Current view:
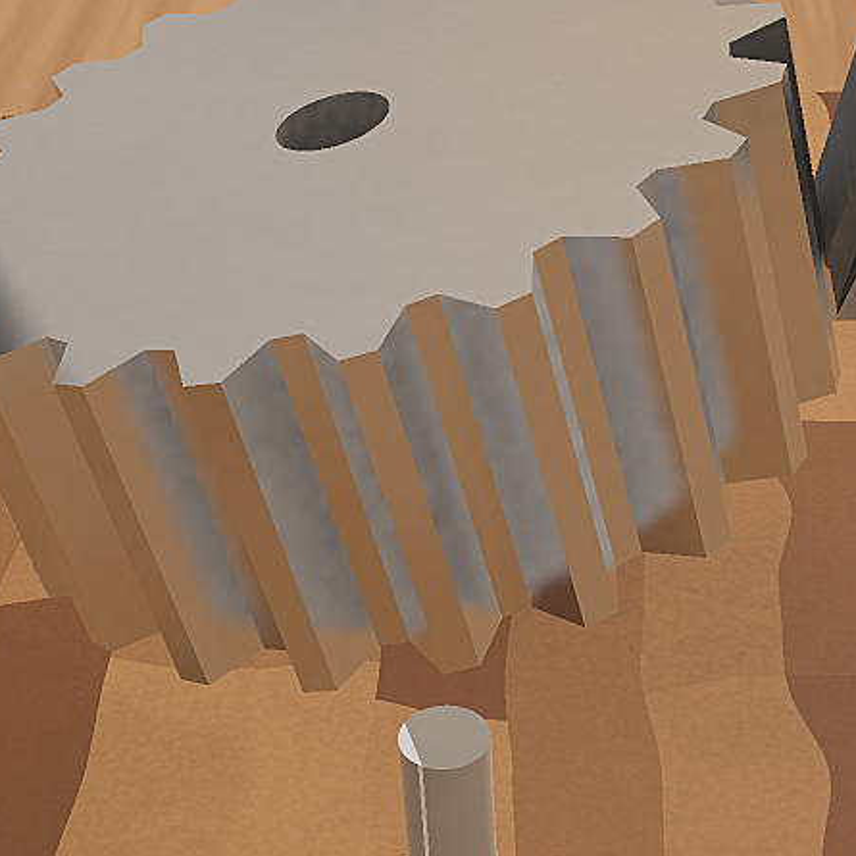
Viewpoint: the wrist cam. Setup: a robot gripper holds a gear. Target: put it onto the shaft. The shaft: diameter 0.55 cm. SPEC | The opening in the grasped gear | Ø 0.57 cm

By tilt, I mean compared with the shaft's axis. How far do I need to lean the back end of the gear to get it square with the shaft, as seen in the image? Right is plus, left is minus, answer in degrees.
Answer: 11°

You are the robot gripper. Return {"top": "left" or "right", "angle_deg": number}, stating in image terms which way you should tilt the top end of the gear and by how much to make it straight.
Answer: {"top": "right", "angle_deg": 11}
